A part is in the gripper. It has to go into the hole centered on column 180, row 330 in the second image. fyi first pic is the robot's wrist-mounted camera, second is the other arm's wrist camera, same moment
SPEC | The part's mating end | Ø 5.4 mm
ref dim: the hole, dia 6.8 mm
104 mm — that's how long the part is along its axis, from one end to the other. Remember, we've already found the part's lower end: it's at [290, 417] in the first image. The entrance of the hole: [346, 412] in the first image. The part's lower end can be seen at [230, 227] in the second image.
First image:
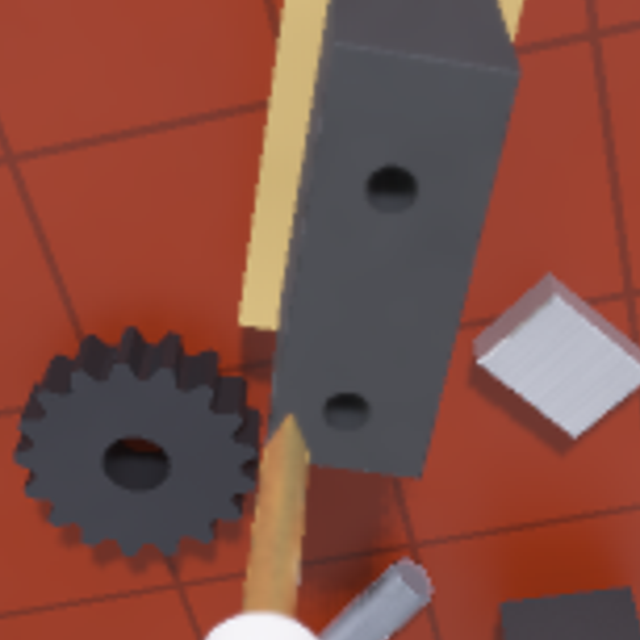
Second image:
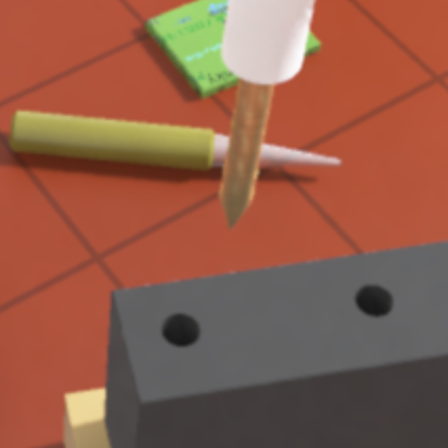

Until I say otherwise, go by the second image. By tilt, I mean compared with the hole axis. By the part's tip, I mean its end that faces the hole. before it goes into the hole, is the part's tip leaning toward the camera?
yes
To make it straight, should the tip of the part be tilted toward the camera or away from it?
The tip should be tilted 2° away from the camera.
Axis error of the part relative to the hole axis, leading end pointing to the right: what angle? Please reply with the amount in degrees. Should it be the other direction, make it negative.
-1
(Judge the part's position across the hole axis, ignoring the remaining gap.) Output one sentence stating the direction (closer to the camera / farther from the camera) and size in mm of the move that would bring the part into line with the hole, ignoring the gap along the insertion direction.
Move it 11.5 mm closer to the camera.
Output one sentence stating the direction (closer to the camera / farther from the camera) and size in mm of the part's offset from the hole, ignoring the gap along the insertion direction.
The part is 11.5 mm farther from the camera.
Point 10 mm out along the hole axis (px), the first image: [346, 456]
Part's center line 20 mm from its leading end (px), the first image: [279, 518]
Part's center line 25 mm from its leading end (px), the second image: [248, 129]
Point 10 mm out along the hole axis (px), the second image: [184, 297]
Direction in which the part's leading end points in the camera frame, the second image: [-0.02, 0.70, 0.72]
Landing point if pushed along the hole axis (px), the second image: [221, 281]
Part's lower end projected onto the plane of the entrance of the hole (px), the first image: [295, 347]
